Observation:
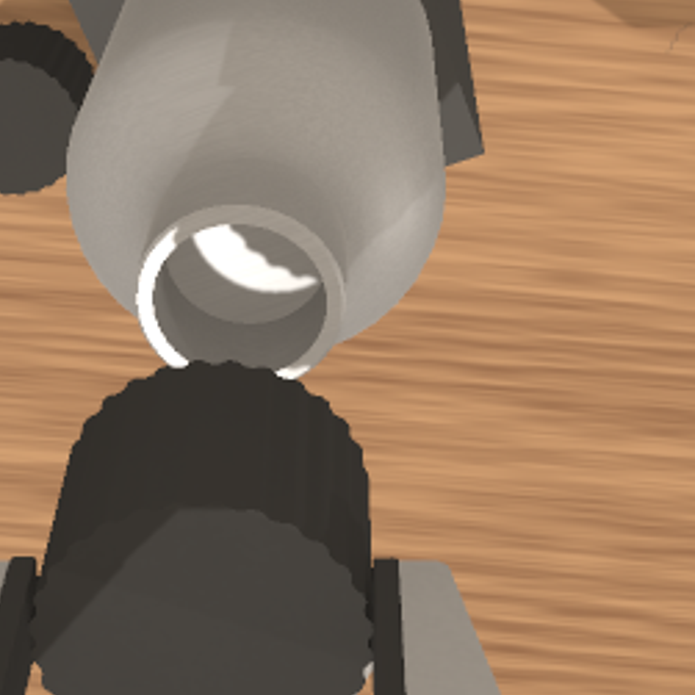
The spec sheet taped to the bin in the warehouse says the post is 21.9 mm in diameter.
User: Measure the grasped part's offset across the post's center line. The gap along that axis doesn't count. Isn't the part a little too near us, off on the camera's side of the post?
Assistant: No
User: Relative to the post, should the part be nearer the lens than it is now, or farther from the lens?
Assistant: Nearer
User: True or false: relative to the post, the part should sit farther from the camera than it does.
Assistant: False
